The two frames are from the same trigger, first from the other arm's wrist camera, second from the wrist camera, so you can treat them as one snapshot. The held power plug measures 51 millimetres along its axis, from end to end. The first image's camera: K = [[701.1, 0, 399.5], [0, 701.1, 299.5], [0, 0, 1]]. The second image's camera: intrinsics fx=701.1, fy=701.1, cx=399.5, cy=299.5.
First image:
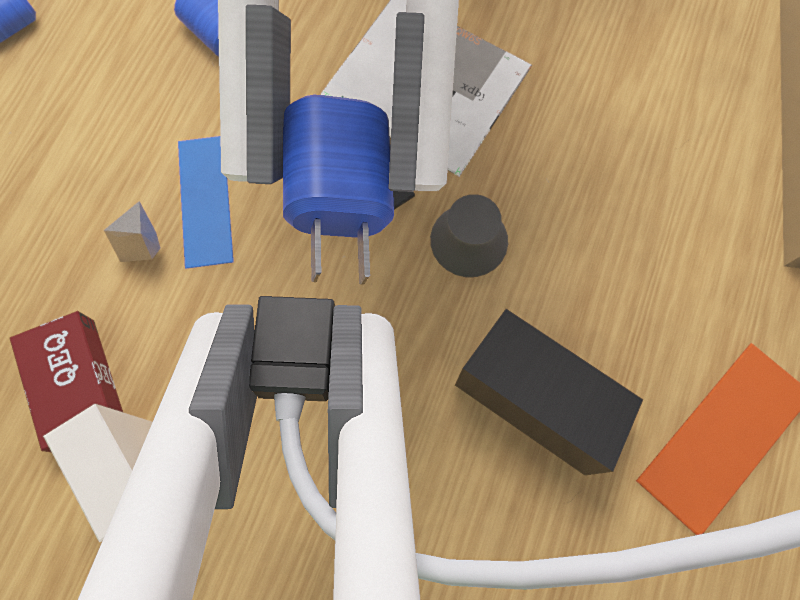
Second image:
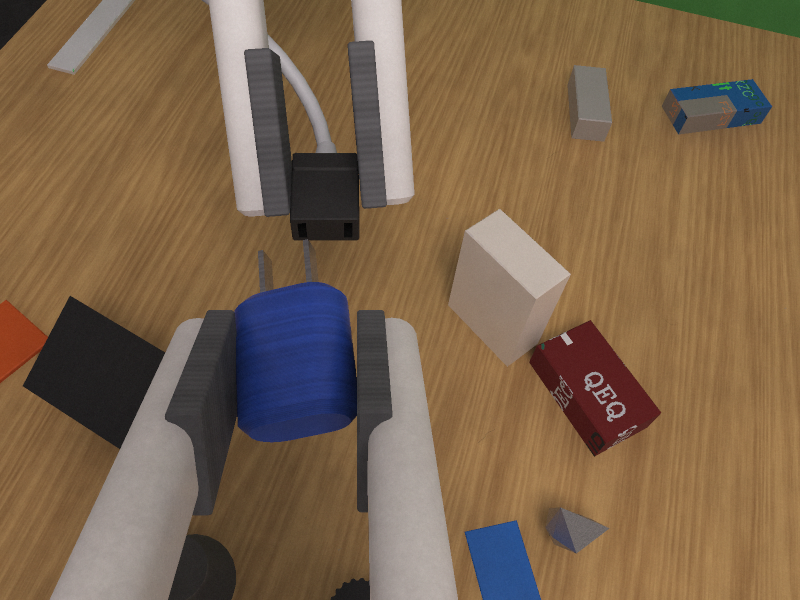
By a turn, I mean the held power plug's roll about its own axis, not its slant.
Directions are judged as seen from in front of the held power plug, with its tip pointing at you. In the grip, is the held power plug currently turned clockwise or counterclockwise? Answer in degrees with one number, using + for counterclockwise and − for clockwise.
-16
